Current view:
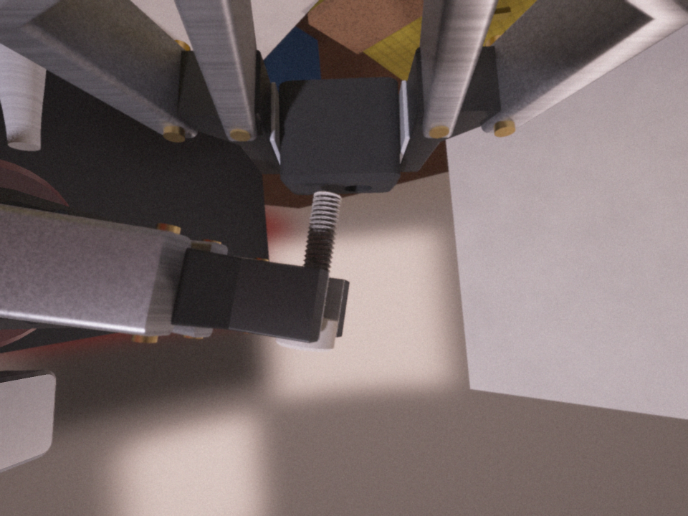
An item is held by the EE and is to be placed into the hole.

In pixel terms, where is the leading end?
(328, 195)
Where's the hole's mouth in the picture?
(357, 188)
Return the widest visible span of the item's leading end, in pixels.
28
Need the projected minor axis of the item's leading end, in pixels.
8
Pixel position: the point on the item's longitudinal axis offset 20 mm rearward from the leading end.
(316, 268)
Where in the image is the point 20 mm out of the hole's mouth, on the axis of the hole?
(359, 257)
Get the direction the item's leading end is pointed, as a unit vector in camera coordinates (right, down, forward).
[0.14, -0.98, 0.13]
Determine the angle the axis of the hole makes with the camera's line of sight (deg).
78
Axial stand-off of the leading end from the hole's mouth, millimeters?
3.1 mm
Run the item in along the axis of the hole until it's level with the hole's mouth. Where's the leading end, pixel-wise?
(327, 184)
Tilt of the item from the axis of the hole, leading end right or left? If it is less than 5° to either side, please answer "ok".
Right
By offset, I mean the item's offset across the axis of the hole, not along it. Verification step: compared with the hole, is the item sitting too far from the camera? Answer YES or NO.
NO
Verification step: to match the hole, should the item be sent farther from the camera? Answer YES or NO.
YES
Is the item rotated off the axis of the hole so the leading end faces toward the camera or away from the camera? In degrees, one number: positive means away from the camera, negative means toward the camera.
6
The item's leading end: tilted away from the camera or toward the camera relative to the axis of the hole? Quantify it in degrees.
6° away
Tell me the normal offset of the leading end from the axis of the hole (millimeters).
10.1
